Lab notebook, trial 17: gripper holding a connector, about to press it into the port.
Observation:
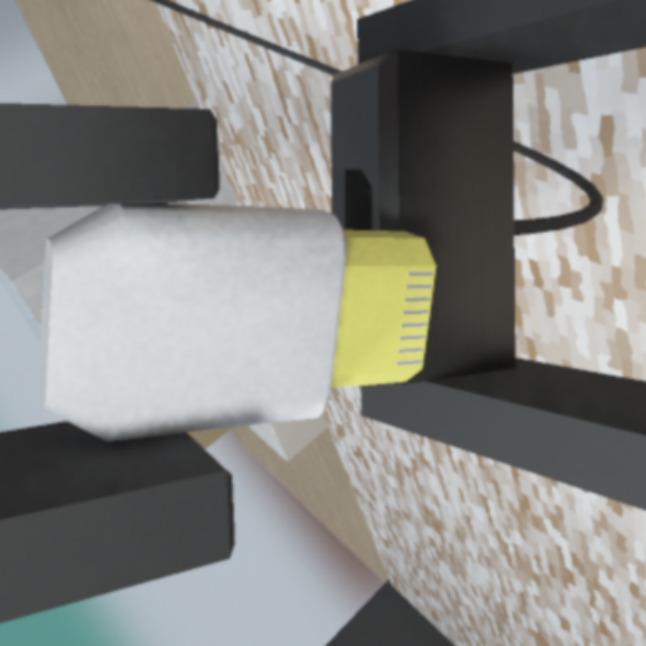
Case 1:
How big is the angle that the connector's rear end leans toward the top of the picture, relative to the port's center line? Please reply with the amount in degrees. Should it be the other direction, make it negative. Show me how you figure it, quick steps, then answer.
Tip at [413, 309]
30 mm back along its center line: [173, 318]
If it were straight, that would be at [172, 328]
The difference has a component of 11.0 px toward the top of the picture
At about 9.79 px/mm, that's 11.0 / 9.79 = 1.1 mm
Its rear end leans asin(1.1 / 30) = 2° that way, so its tip points toward the bottom of the picture
=> +2

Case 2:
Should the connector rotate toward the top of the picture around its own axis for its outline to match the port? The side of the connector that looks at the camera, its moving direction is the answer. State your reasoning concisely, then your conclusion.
Across its tip, its midline runs from [404, 378] to [422, 237]
Matched to the port, that would run from [411, 382] to [414, 236]
So it's rolled about 10° toward the bottom of the picture
=> yes

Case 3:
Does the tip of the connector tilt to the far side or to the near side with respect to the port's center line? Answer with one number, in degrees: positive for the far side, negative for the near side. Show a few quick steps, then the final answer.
If it were straight, the connector would be seen about 55° from end-on
It's seen about 55° from end-on
Its rear end leans 55 - 55 = 0°
=> 0

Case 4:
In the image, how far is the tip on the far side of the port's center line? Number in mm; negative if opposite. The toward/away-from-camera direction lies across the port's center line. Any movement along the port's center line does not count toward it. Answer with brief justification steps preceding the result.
Tip at [413, 309], port at [358, 232]
Gap along the axis ≈ 1.5 mm
Pushed straight in, it lands at [423, 308]
Its miss has a component of 60.3 px to the near side
Scale that way ≈ 4.14 px/mm
Offset = 60.3 / 4.14 = 14.6 mm
=> -14.6

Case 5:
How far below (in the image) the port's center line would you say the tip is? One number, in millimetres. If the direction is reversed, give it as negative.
+10.5

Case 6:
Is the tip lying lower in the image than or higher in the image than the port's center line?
lower
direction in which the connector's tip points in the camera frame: [0.90, 0.03, 0.44]
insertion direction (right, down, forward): [0.90, -0.01, 0.44]
